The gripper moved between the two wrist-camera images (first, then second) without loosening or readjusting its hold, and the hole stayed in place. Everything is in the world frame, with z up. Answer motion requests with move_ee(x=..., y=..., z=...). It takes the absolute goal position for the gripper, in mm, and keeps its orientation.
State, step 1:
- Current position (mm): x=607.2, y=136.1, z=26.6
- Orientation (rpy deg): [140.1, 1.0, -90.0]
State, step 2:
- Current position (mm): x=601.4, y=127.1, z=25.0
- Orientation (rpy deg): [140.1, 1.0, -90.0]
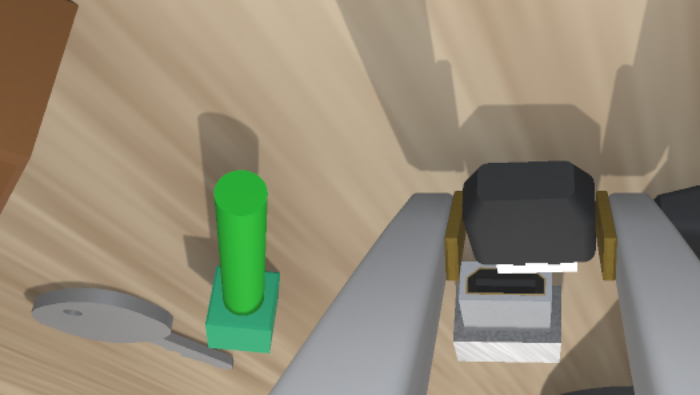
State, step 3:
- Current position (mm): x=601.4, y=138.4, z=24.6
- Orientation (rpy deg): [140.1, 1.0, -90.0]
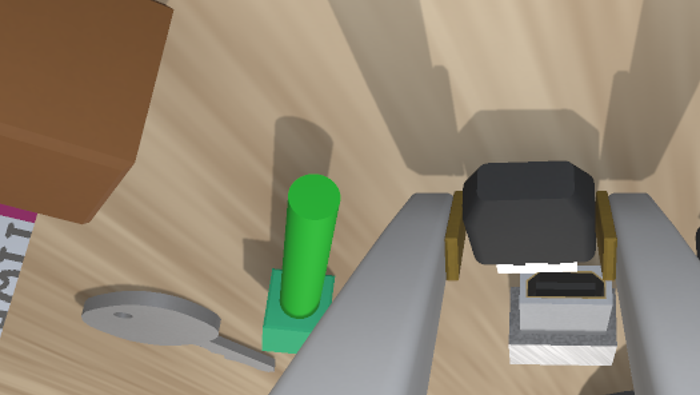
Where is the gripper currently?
x=601.4, y=138.4, z=24.6
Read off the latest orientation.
[140.1, 1.0, -90.0]
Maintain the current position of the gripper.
move_ee(x=601.4, y=138.4, z=24.6)
